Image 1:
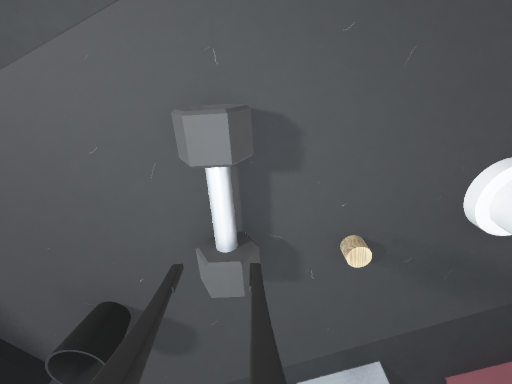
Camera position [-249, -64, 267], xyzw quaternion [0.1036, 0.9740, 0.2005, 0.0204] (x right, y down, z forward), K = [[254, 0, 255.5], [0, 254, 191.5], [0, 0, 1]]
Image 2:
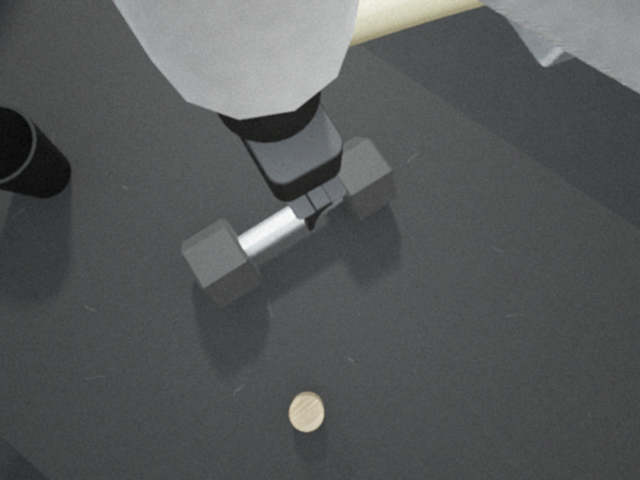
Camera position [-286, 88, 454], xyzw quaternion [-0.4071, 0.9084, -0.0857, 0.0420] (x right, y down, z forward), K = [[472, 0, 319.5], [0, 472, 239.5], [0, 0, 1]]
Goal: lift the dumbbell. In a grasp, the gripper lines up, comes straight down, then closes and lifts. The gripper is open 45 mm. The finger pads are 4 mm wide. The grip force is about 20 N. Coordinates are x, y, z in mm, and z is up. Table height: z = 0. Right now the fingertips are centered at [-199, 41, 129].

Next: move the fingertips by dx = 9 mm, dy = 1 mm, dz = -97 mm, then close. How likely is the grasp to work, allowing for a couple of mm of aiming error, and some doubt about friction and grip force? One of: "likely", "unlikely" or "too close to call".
too close to call
